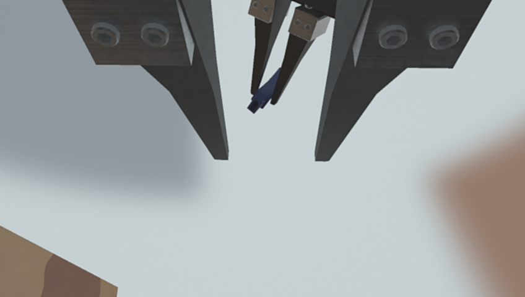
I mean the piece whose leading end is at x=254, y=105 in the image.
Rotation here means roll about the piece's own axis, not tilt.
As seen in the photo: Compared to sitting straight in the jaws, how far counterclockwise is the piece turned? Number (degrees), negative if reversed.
-19
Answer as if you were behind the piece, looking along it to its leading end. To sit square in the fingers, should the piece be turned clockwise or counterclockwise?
Clockwise
